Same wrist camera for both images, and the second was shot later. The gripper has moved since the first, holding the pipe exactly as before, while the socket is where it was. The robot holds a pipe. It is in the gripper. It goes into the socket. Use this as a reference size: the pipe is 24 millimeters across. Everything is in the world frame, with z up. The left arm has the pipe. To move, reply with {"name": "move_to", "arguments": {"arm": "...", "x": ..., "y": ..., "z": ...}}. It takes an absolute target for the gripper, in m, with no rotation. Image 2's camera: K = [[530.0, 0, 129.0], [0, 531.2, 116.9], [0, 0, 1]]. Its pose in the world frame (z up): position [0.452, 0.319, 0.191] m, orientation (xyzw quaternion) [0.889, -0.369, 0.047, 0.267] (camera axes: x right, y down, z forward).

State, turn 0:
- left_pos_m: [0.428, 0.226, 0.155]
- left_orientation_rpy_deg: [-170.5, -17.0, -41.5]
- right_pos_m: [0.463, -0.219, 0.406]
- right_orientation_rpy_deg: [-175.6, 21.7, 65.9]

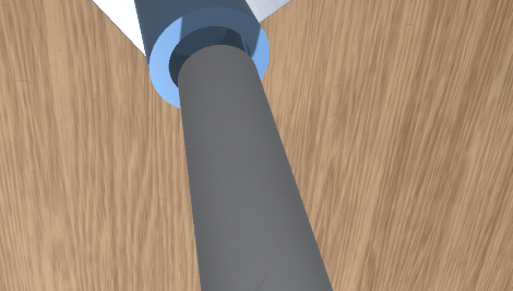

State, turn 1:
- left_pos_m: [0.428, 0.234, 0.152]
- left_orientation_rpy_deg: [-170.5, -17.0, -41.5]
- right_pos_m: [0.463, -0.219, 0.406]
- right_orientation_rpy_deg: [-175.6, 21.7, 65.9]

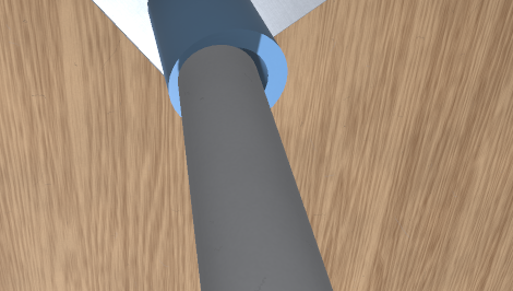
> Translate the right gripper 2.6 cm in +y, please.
{"name": "move_to", "arguments": {"arm": "right", "x": 0.463, "y": -0.193, "z": 0.406}}
